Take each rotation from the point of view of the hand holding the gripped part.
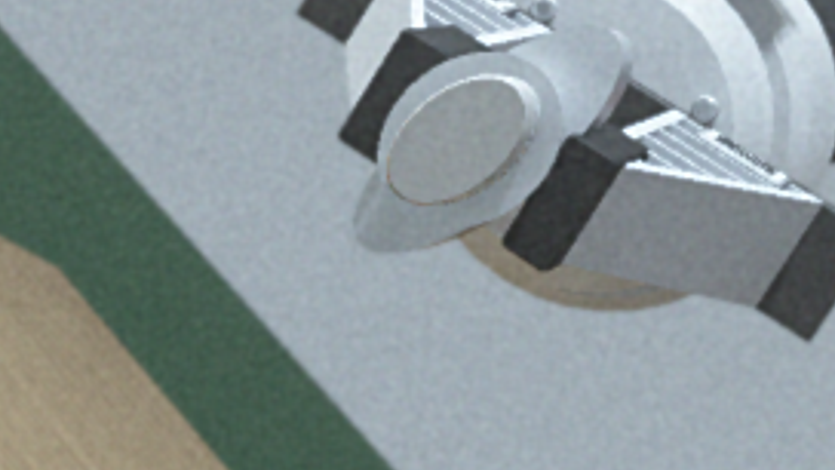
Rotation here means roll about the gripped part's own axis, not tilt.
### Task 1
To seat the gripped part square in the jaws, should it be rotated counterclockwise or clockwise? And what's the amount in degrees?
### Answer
clockwise, 18°
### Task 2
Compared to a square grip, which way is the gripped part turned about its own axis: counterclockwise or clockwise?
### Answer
counterclockwise
